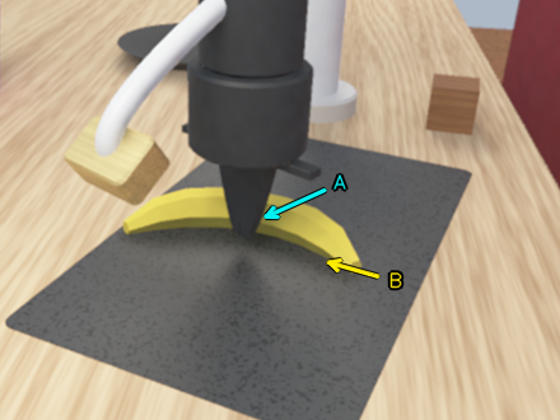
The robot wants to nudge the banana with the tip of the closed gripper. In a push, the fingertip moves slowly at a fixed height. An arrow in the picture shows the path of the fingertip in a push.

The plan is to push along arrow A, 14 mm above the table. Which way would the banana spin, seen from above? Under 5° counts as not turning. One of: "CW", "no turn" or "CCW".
CW
